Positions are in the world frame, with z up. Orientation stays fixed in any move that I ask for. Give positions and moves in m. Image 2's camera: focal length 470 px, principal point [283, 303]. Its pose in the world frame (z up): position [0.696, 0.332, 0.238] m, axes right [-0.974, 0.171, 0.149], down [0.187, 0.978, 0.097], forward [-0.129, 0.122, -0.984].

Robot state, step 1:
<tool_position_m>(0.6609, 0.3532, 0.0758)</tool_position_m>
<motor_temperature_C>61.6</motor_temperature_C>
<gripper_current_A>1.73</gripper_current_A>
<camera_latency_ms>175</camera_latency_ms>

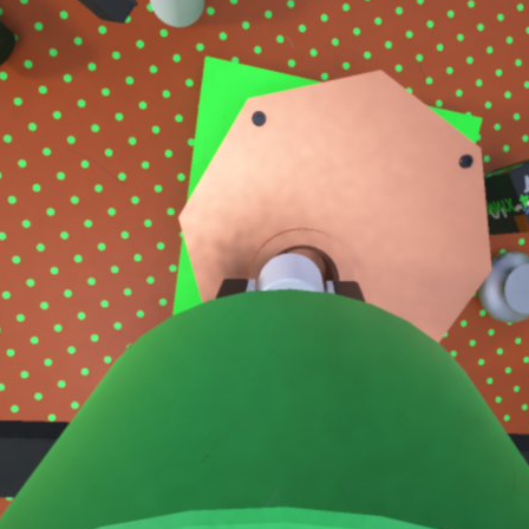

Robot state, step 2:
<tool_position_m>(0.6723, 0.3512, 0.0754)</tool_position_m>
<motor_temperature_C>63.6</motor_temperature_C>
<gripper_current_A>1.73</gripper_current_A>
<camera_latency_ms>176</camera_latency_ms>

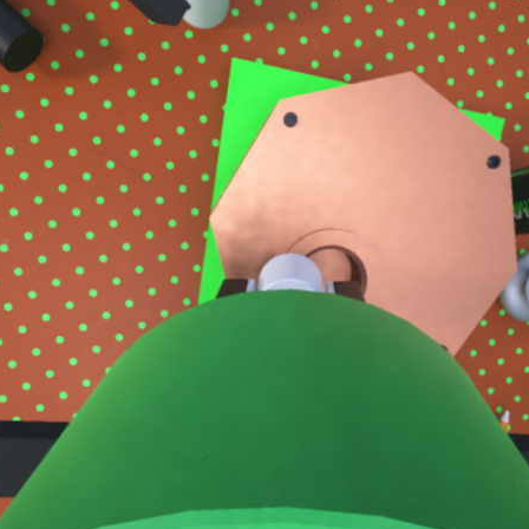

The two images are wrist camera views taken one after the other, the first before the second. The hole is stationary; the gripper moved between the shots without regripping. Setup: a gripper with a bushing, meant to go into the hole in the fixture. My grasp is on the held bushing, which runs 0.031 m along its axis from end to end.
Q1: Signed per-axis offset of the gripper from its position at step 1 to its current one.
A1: (0.0114, -0.0020, -0.0004)
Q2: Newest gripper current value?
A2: 1.73 A
